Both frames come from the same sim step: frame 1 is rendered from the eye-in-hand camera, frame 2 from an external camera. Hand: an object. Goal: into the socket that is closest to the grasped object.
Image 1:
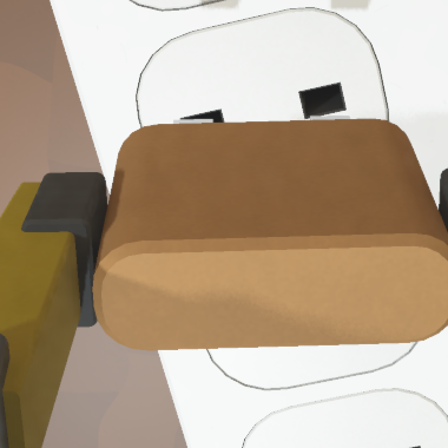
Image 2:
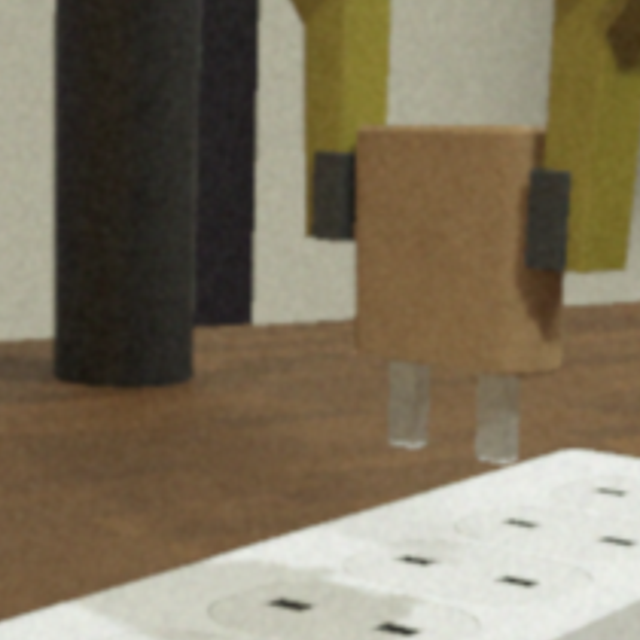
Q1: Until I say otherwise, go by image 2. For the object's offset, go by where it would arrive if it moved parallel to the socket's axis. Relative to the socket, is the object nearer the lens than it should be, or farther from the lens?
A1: Nearer

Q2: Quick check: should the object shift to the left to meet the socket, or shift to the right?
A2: It should shift to the right.

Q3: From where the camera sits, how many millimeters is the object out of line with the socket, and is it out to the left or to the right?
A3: 3.8 mm, to the left

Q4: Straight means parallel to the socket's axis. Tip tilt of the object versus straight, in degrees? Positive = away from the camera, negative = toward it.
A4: -2°

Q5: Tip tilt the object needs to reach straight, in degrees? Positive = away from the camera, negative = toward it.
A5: +2°

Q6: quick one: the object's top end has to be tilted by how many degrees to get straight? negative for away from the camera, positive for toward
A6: +2°
